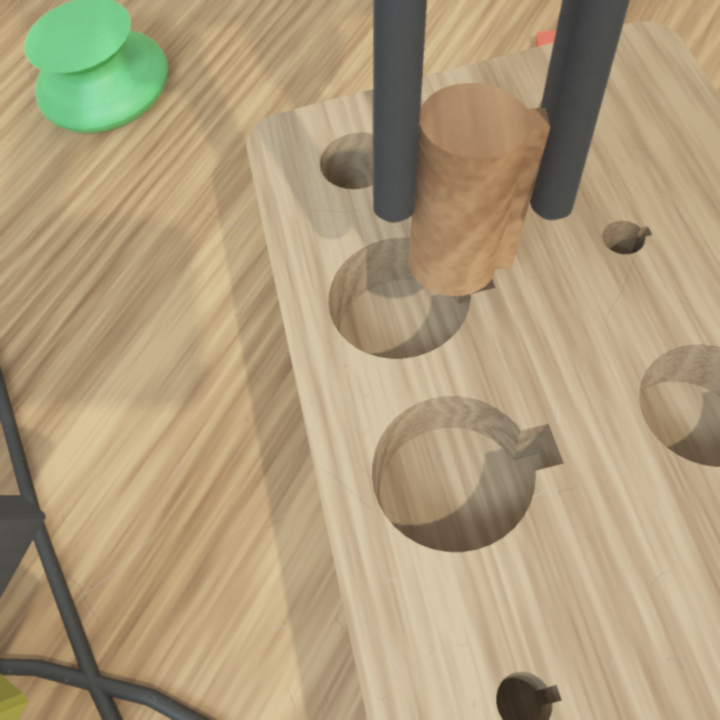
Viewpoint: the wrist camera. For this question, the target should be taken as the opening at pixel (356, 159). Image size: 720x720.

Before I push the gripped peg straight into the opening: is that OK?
Not yet. Tilt the gripped peg's tail end 6° to the left and 4° toward the viewer, pivoting on its tip. Twist it 12° anticlockwise, as seen from its tail end. Move the gripped peg 18.2 mm to the left and 37.7 mm away from the viewer. Then slide it straight in.
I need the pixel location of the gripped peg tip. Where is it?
[452, 260]
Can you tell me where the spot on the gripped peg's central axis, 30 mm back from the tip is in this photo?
[471, 140]
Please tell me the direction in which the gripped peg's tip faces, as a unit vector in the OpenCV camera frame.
[0.01, 0.52, 0.85]
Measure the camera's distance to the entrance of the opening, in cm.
17.3 cm
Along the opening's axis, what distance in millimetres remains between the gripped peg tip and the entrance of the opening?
9.2 mm
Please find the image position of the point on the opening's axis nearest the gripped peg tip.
[351, 130]
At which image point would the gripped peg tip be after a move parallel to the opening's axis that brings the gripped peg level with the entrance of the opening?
[452, 286]
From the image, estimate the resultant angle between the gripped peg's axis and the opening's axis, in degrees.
7°
